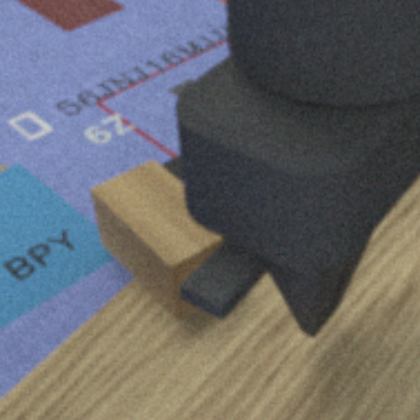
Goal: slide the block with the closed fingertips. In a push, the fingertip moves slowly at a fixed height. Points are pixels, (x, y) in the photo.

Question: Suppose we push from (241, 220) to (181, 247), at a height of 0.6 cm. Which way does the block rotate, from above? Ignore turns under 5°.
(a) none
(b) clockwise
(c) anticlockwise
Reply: a
